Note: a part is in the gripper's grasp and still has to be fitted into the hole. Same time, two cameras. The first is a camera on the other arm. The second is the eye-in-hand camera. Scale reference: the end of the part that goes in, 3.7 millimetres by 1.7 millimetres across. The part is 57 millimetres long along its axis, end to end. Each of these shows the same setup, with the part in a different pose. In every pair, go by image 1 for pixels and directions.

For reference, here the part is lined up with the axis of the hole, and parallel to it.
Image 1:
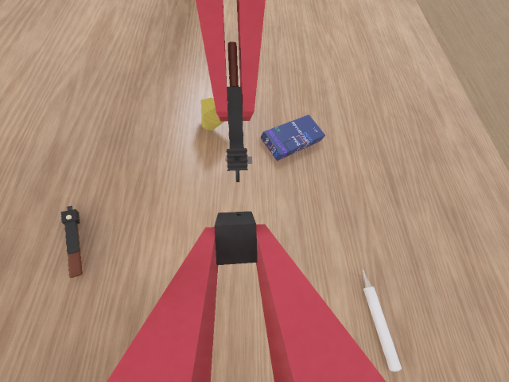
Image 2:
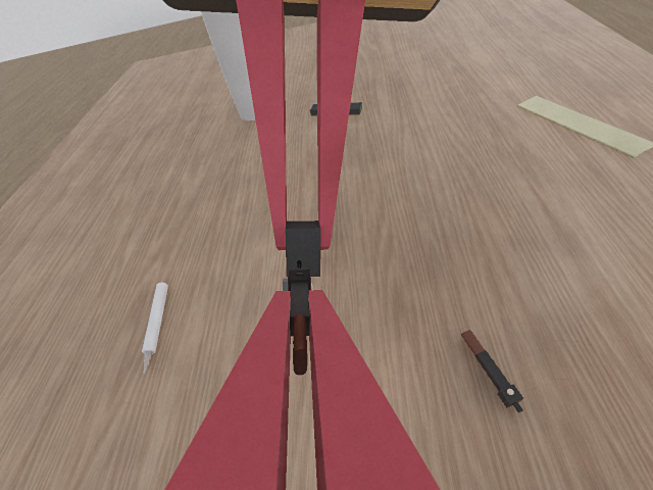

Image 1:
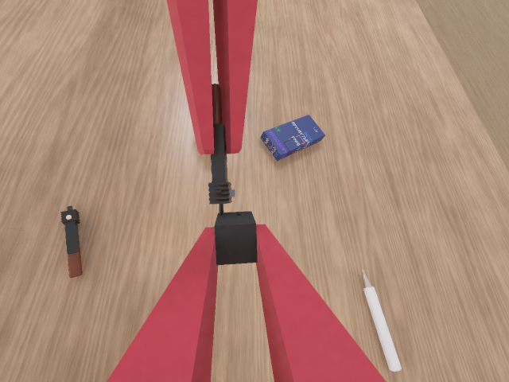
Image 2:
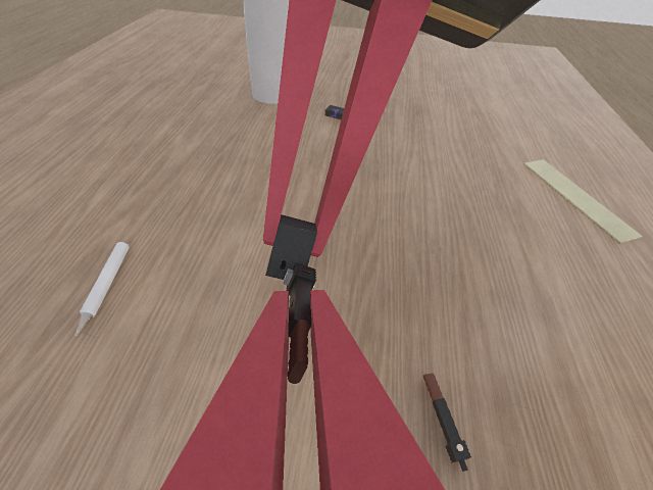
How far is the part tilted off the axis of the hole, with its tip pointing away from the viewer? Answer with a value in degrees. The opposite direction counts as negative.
-6
